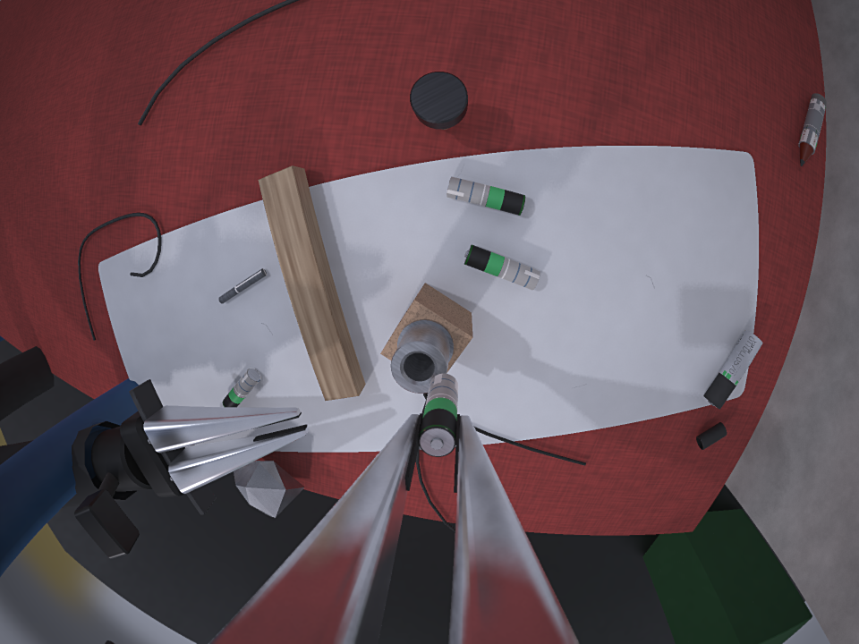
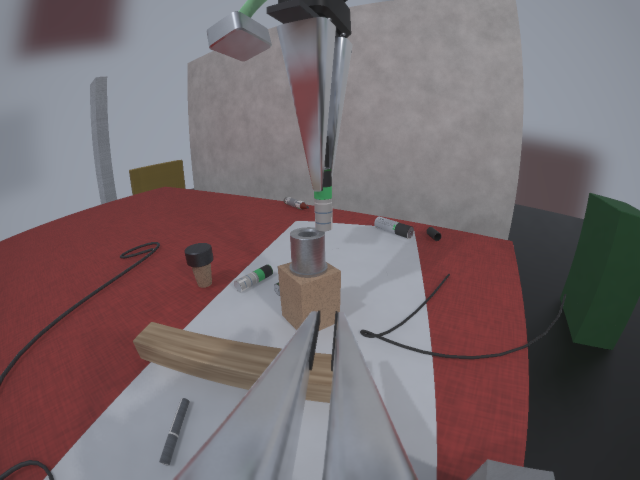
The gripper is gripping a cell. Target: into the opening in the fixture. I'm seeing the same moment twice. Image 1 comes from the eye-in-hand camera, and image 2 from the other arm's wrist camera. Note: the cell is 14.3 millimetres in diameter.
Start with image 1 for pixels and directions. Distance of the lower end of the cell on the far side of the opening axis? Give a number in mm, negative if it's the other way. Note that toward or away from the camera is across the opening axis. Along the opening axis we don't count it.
6
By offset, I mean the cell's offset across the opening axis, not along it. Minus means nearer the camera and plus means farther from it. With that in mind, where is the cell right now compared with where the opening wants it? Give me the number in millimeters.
+6 mm
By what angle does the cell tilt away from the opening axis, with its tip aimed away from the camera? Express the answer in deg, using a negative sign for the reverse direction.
1
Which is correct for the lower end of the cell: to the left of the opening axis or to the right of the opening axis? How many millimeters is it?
Right, 14 mm
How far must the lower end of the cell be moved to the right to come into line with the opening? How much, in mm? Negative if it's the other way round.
-14
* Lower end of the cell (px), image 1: (444, 386)
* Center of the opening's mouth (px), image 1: (418, 368)
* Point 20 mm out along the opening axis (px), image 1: (413, 386)
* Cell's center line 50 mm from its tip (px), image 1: (437, 442)
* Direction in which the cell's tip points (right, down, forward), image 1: [0.09, -0.27, 0.96]
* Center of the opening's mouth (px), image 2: (307, 232)
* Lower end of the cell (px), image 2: (323, 228)
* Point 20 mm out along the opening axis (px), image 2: (306, 208)
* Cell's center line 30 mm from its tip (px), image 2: (323, 193)
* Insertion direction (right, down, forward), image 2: [0.01, 0.93, 0.37]
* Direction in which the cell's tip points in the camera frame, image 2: [0.03, 0.93, 0.36]
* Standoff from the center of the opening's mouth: 0 mm
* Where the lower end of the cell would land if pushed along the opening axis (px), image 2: (323, 229)
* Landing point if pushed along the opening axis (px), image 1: (444, 385)
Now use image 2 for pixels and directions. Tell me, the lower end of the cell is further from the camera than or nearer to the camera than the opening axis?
Further
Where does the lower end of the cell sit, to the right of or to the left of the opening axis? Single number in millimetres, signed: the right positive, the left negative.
13
